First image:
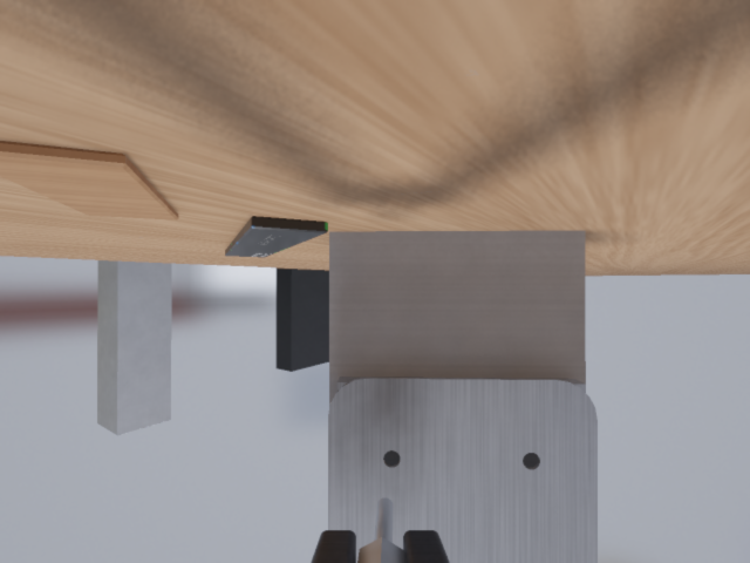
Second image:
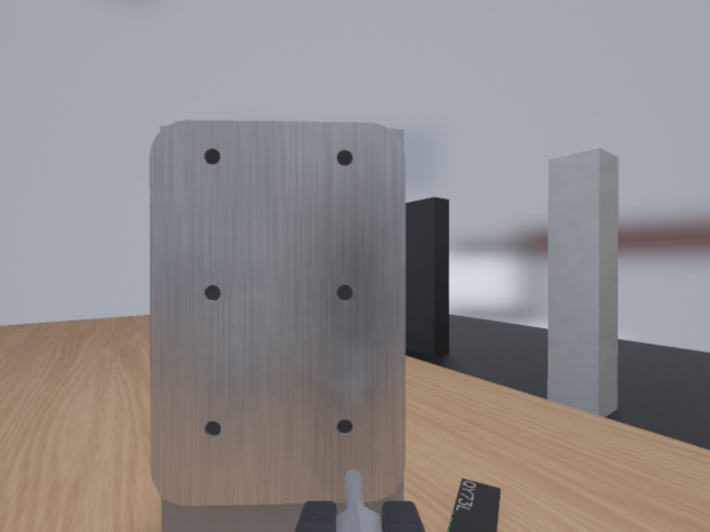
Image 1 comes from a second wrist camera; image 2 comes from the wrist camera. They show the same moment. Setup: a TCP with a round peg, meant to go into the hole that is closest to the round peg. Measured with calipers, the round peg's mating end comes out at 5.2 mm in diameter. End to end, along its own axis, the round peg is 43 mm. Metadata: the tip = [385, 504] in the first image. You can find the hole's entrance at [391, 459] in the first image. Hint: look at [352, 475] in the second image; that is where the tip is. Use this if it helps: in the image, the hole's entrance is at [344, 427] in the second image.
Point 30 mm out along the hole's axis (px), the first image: [393, 503]
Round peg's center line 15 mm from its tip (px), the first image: [383, 537]
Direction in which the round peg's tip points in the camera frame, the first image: [0.06, -0.02, 1.00]
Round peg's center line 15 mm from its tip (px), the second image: [355, 505]
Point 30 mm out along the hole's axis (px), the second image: [344, 468]
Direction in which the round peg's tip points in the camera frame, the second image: [-0.06, 0.02, 1.00]
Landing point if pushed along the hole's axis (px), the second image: [350, 429]
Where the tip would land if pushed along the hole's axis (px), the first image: [385, 456]

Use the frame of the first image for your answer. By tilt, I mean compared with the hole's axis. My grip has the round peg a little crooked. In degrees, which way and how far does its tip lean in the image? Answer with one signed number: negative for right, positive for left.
-1.8°

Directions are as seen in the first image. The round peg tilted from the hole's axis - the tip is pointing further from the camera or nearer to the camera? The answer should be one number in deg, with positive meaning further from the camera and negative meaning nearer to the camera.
-1.2

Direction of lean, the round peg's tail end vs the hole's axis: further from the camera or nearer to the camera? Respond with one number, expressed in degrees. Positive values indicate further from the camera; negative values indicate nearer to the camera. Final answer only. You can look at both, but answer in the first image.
1.2

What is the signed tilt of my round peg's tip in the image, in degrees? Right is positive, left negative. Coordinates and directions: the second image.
-1.8°

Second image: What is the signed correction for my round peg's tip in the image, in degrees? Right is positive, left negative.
1.8°

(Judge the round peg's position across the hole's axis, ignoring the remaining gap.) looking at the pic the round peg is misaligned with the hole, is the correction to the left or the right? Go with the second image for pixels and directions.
to the left
